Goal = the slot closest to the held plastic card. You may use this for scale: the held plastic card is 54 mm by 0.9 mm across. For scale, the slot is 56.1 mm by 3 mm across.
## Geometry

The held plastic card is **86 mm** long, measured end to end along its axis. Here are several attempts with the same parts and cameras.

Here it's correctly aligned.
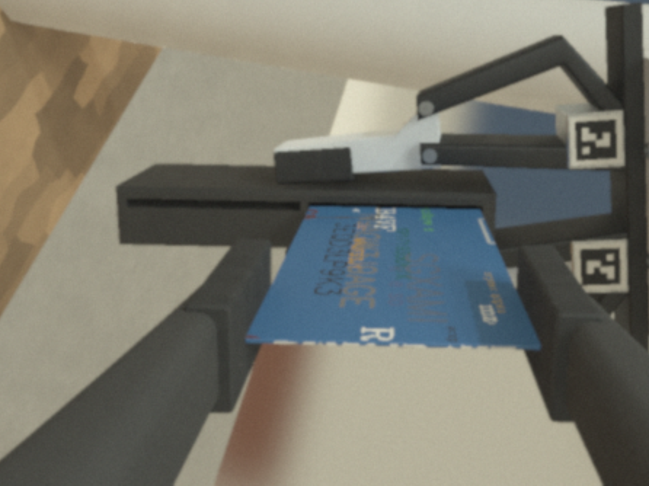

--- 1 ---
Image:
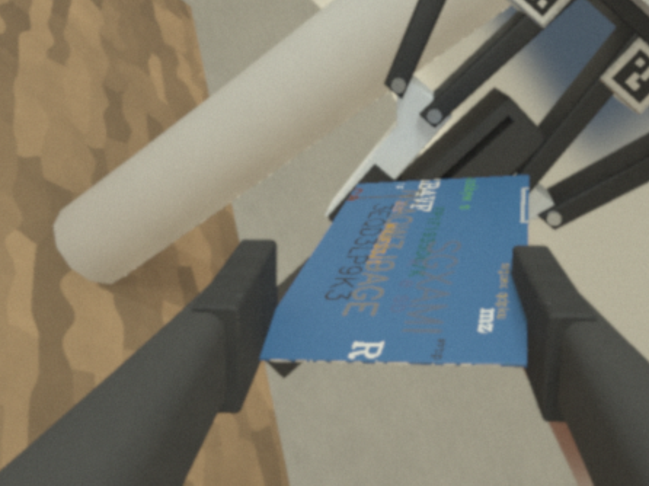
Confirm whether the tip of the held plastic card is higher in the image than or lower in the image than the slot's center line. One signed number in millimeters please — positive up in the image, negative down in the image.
0.7

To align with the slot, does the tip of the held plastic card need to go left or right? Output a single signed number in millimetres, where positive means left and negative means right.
-2.6

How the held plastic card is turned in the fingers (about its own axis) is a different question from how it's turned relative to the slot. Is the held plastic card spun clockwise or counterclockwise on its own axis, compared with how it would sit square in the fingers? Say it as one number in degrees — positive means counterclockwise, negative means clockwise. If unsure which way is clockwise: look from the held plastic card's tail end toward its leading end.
9.3

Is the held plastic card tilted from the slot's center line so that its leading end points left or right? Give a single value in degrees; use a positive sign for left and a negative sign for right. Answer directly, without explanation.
-11.4

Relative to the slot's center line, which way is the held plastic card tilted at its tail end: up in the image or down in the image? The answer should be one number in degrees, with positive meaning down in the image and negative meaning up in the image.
9.3
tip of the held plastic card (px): (440, 180)

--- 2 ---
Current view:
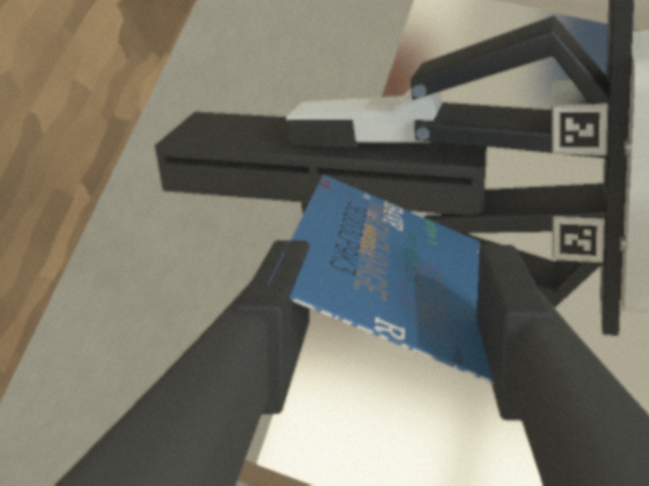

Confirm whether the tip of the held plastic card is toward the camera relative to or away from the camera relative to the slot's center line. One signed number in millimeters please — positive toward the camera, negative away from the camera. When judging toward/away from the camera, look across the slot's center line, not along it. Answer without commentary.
2.2

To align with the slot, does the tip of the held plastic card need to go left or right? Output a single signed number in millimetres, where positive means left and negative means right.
6.1

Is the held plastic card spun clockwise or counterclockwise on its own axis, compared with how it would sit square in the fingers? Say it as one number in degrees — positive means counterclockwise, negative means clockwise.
-22.8

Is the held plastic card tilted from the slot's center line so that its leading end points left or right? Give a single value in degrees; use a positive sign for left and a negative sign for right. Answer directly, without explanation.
4.2

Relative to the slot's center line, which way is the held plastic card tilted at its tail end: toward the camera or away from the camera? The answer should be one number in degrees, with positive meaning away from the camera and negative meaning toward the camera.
-16.2
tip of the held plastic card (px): (401, 209)

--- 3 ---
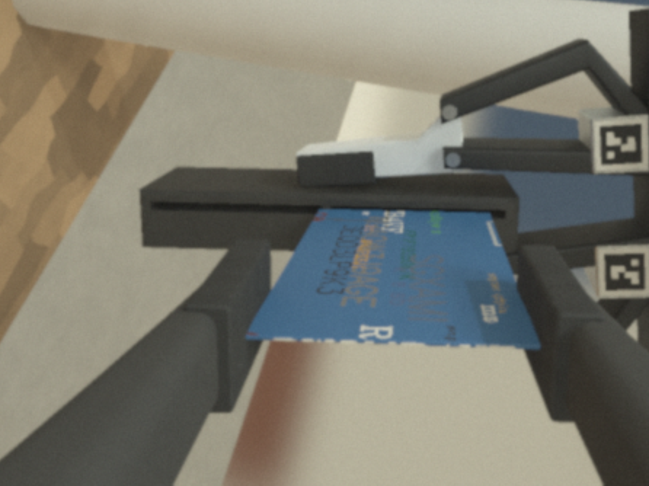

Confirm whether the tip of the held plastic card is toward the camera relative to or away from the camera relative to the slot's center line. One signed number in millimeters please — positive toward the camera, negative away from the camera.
0.4

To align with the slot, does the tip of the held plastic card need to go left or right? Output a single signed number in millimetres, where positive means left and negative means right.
-4.4

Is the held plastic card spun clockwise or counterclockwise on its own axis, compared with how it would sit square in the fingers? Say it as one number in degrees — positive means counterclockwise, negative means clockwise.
0.5

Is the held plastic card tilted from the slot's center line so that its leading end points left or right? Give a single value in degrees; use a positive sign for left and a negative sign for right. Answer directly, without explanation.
-1.5

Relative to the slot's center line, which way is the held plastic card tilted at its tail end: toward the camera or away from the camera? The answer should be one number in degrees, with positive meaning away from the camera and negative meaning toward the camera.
-0.7
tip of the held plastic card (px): (404, 212)

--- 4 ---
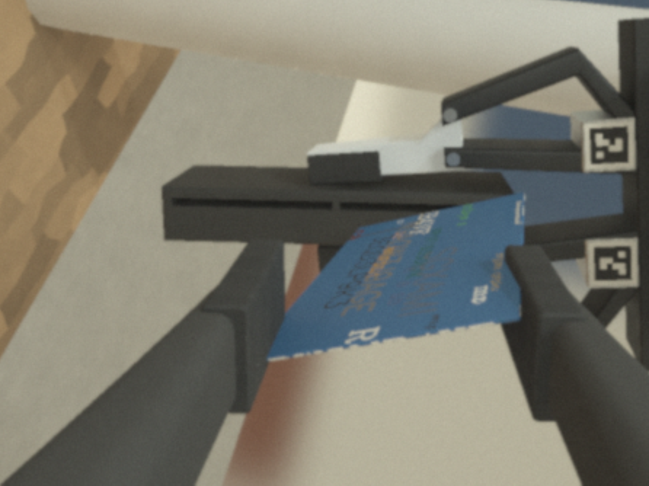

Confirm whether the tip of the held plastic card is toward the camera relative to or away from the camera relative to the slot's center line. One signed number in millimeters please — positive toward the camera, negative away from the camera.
3.0

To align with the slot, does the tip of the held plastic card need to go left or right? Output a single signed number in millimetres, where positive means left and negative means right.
5.9

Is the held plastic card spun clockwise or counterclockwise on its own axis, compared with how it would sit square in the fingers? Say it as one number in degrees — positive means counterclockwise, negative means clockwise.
17.0

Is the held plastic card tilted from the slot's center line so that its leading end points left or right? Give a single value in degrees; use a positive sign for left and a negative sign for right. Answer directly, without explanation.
-10.8

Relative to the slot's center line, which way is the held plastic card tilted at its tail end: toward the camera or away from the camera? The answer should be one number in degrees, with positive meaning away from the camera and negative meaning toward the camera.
-1.9
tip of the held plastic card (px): (439, 211)

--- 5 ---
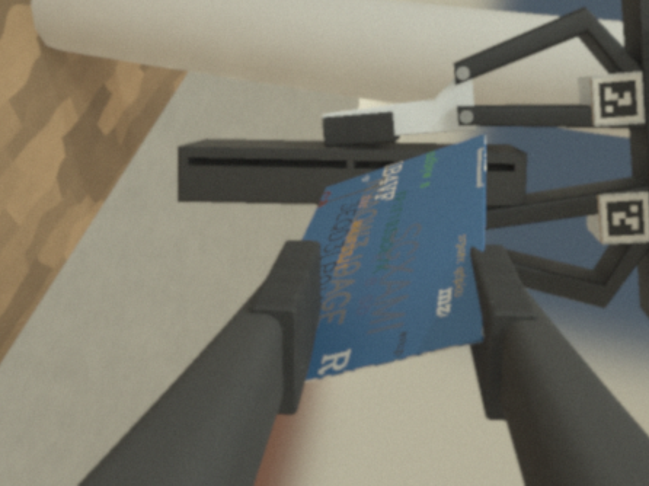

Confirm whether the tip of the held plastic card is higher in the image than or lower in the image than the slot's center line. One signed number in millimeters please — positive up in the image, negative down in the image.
4.0

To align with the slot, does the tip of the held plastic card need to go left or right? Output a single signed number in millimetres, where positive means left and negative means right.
-11.1

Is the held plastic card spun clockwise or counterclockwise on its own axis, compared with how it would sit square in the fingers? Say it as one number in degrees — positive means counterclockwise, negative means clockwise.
25.2

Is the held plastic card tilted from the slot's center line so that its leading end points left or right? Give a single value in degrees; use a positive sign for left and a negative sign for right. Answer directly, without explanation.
-7.6

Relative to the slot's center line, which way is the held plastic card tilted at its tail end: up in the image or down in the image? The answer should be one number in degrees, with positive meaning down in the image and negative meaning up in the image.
20.3
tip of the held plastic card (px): (403, 162)

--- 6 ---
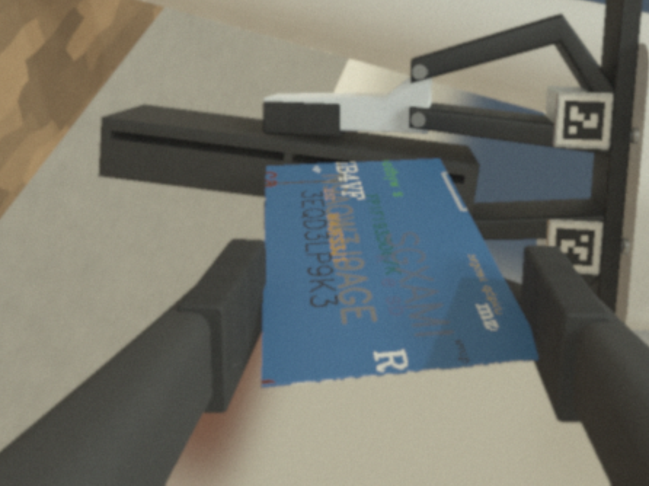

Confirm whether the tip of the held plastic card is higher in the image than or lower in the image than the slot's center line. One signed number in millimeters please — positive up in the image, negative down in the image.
3.2

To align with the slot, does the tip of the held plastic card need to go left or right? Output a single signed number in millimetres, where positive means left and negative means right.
-7.0

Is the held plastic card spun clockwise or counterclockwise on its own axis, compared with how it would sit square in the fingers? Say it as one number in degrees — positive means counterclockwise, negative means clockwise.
-1.4

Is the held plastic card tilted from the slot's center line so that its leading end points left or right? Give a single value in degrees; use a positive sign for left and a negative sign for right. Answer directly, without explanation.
10.4

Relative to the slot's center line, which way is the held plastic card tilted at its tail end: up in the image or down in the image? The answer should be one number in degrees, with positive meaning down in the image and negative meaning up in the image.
14.7
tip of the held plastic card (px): (354, 163)

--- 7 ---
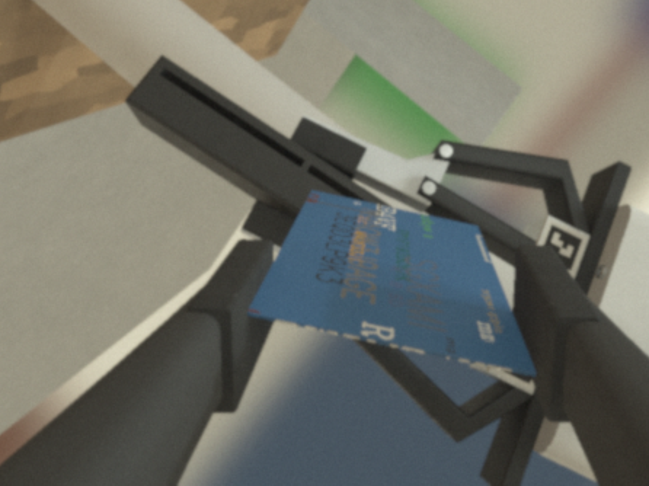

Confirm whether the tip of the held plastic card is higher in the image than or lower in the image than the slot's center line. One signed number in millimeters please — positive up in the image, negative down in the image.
-0.3

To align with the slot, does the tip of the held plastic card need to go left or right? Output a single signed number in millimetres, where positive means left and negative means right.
2.5

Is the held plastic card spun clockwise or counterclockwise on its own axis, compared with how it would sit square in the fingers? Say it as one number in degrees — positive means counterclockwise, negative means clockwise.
-11.4

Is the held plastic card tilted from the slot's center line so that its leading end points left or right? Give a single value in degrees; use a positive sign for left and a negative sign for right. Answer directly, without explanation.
-12.3

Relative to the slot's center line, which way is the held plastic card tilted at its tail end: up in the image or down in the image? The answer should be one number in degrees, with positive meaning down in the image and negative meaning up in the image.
23.0
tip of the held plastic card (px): (394, 209)
